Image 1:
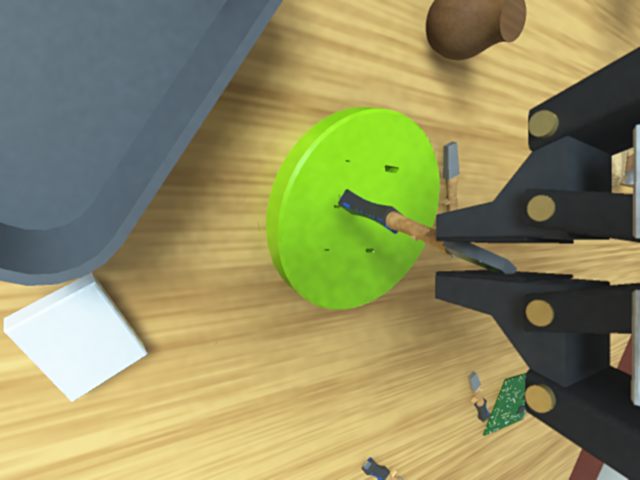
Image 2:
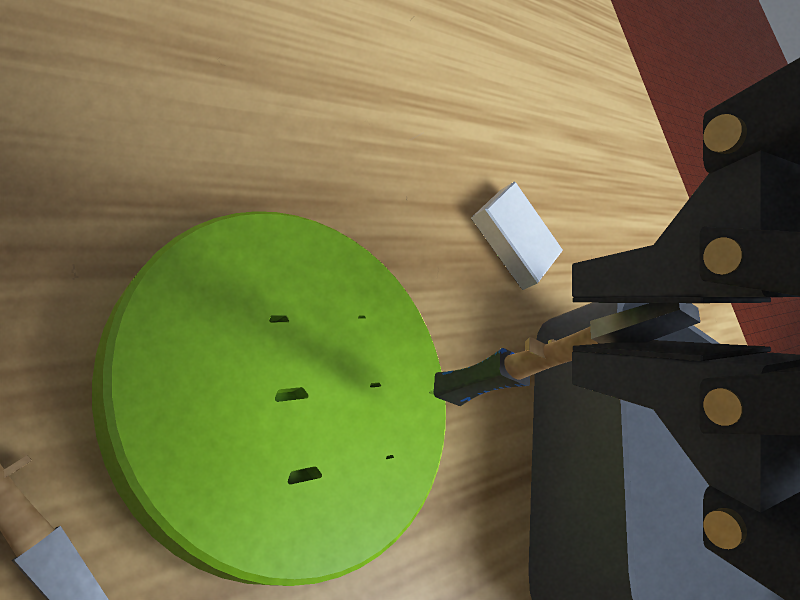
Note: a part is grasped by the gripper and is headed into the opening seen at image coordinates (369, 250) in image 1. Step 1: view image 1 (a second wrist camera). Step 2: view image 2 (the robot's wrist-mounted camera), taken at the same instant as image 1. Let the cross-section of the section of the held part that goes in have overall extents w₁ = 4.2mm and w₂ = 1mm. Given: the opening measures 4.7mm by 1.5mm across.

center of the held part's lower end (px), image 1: (341, 198)
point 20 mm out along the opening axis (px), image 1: (405, 269)
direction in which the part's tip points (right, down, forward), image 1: [-0.56, -0.33, 0.76]
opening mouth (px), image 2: (279, 318)
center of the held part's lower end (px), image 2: (435, 393)
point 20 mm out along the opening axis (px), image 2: (326, 287)
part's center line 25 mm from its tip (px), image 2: (516, 366)
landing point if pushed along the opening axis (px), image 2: (406, 403)
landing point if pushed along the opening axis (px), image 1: (322, 190)

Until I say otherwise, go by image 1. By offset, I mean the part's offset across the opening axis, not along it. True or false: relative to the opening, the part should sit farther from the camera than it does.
True

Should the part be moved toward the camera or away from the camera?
away from the camera

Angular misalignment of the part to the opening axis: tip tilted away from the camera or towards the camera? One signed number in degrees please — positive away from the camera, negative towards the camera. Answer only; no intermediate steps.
0

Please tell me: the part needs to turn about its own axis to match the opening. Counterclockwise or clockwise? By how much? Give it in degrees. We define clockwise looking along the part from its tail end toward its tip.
22° counterclockwise

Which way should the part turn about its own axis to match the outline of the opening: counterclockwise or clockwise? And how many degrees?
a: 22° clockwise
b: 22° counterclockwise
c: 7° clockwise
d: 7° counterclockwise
b
